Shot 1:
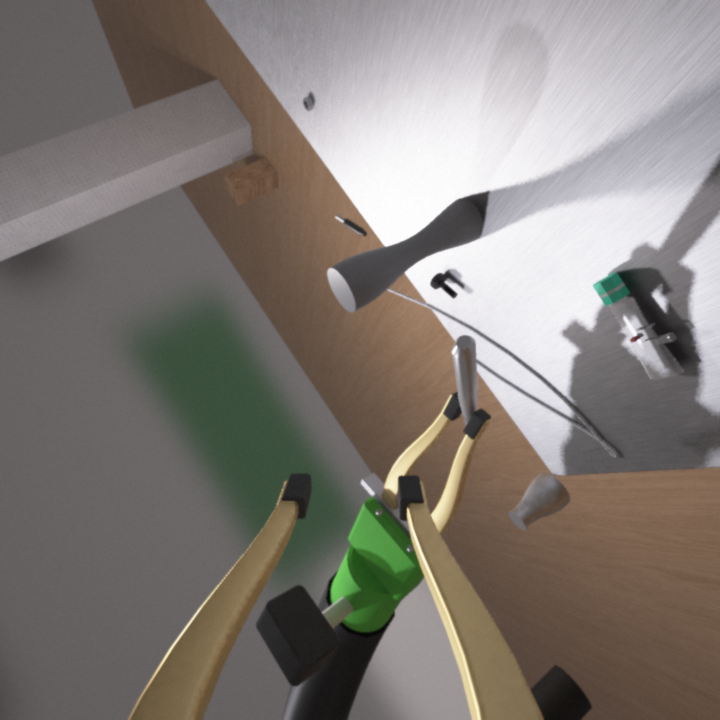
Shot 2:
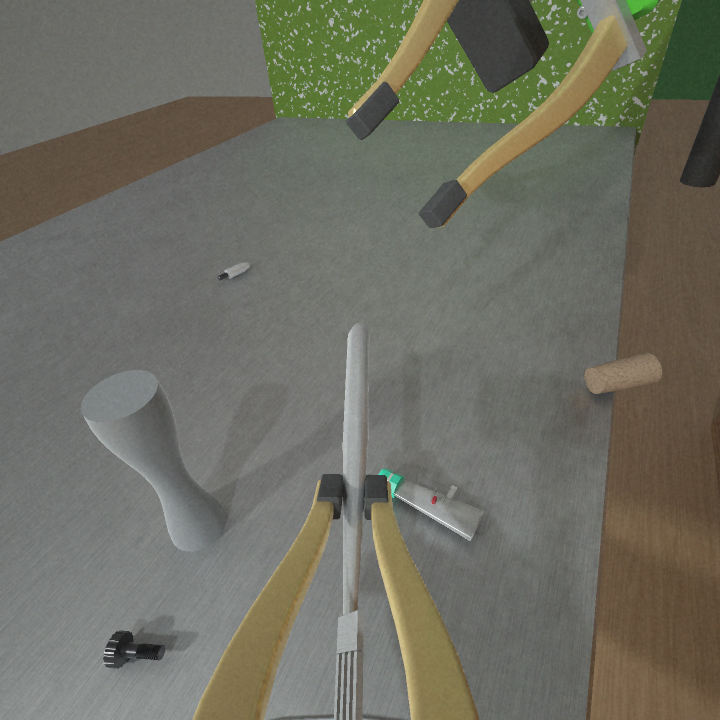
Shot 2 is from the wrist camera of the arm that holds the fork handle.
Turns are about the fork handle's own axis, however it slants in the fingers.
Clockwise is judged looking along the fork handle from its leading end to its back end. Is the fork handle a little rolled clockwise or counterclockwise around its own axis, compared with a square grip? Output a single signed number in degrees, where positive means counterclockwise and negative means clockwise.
22
